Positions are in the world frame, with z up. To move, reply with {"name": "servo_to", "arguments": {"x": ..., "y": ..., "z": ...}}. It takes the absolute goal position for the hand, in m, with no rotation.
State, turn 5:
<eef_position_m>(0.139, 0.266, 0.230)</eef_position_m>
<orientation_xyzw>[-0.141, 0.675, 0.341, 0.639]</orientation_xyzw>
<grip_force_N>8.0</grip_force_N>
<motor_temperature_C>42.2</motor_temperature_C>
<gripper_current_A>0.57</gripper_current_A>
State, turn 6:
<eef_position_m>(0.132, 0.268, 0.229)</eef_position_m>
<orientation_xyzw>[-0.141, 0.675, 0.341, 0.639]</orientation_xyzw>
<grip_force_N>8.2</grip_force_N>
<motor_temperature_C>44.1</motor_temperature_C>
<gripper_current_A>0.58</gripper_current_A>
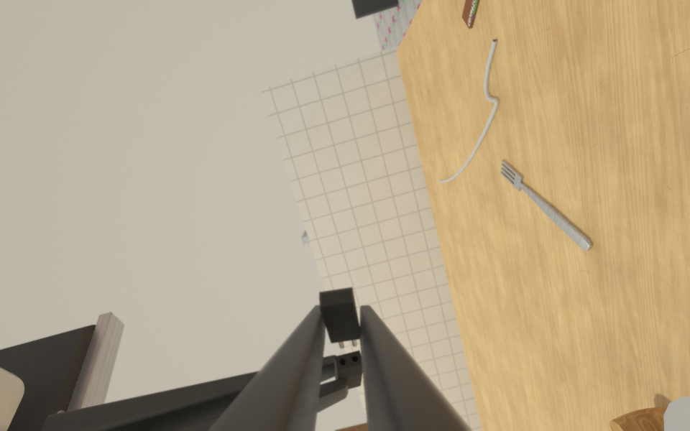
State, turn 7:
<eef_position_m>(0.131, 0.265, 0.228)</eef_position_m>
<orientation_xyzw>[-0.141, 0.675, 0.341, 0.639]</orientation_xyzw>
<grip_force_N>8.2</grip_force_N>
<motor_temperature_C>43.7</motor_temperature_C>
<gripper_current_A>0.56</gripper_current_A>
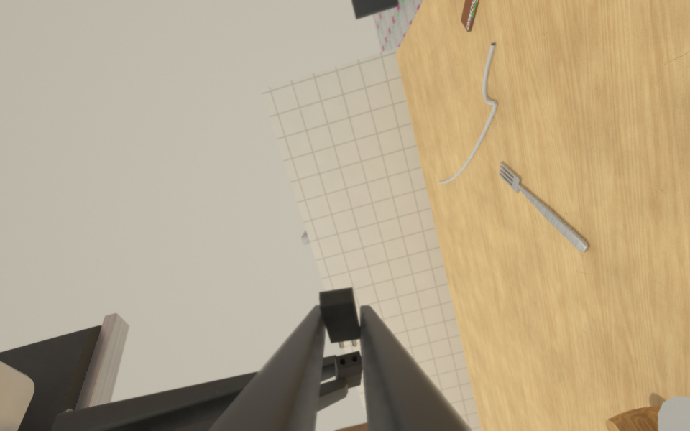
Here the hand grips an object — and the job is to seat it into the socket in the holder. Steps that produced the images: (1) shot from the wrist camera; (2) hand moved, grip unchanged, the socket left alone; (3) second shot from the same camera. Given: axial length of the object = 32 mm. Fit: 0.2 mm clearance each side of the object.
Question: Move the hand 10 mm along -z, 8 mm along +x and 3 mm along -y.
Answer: {"name": "servo_to", "arguments": {"x": 0.139, "y": 0.262, "z": 0.218}}
